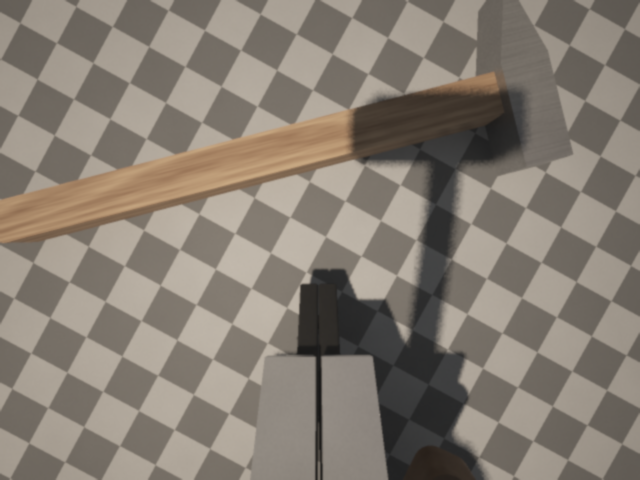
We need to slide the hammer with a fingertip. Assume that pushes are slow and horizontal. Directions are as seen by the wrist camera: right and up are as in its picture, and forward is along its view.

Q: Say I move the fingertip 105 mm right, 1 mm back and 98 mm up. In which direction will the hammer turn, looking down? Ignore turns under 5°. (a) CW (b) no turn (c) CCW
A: c

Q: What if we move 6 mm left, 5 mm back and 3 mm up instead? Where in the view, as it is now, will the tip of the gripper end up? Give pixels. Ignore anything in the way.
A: [304, 287]

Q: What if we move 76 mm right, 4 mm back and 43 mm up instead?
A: [490, 196]

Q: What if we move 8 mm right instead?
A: [336, 293]

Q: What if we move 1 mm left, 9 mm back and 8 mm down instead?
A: [315, 314]
